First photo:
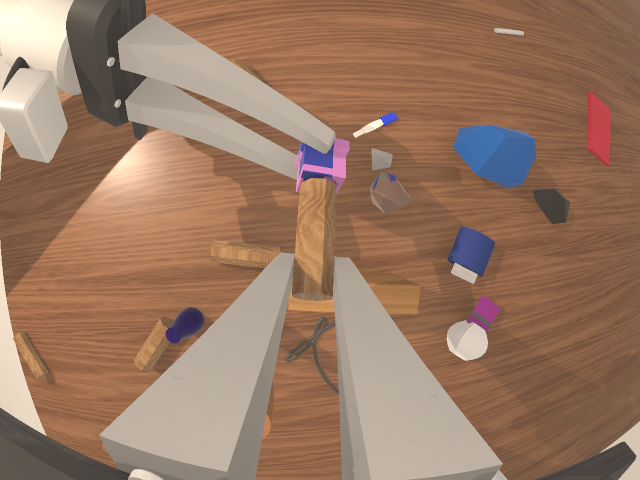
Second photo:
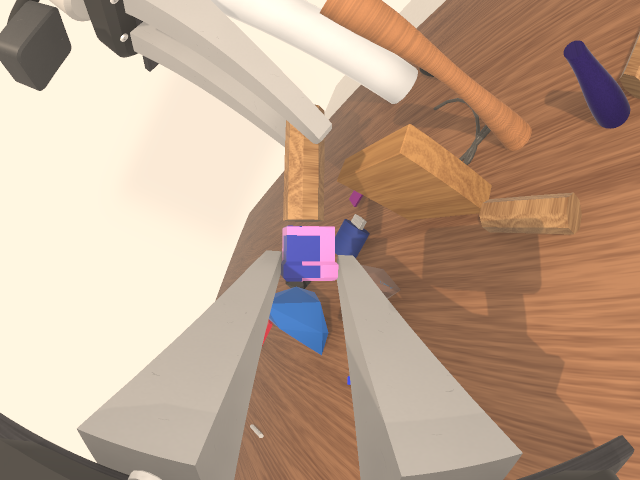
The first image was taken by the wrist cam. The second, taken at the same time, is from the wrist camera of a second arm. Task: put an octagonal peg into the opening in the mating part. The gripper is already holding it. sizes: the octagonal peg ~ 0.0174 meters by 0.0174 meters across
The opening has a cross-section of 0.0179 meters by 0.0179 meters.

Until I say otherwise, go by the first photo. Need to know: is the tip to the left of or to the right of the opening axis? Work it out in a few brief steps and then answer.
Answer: Tip at (317, 187), opening at (319, 185)
Gap along the axis ≈ 2.9 mm
Pushed straight in, it lands at (318, 182)
Its miss has a component of 1.6 px to the left
Scale that way ≈ 1.98 px/mm
Offset = 1.6 / 1.98 = 0.8 mm
=> Left
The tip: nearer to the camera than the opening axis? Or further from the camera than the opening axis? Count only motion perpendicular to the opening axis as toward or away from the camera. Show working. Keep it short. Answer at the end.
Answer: The first photo: tip at (317, 187), opening at (319, 185)
The second photo: tip at (303, 220), opening at (307, 227)
Let g be the gap along the axis, d the offset away from the first photo's camera, and s the offset to the right in the first photo
s ≈ -0.8 mm
In the first photo it looks 1.3 mm out along the axis: 0.85 g + 0.52 d = 1.3
In the second photo it looks -1.8 mm across the axis (right is positive): 0.93 d - 0.36 s = -1.8
Solving: g = 2.9 mm, d = -2.2 mm
=> Nearer
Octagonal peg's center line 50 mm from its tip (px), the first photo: (312, 286)
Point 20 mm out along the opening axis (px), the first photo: (317, 220)
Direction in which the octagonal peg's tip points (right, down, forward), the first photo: [0.04, -0.93, 0.36]
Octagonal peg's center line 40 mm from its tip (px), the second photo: (304, 138)
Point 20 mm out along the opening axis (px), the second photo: (307, 184)
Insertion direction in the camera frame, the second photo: [-0.01, 1.00, -0.01]
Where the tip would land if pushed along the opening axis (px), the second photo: (303, 226)
